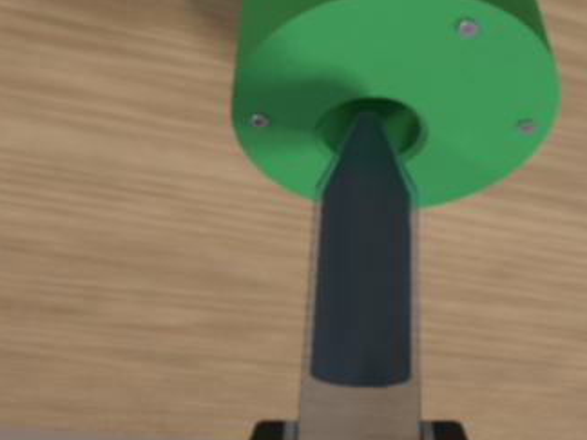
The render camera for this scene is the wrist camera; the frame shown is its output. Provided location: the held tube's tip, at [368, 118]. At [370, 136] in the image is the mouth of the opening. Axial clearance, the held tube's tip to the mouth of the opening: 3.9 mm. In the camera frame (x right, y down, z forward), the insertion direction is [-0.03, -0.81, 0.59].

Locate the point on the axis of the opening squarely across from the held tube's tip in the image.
[371, 147]
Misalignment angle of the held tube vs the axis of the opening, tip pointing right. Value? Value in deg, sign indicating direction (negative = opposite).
+4
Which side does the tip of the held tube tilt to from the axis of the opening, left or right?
right
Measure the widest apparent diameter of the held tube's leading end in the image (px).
24
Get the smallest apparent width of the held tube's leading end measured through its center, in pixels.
14
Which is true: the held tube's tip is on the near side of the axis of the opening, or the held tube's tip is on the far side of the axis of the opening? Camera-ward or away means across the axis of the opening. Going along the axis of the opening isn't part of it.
near side
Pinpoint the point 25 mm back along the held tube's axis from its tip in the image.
[366, 200]
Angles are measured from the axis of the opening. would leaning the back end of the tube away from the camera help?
no
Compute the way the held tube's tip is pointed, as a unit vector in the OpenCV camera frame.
[0.03, -0.87, 0.50]
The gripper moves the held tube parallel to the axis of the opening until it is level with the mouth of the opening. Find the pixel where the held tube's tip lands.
[367, 107]
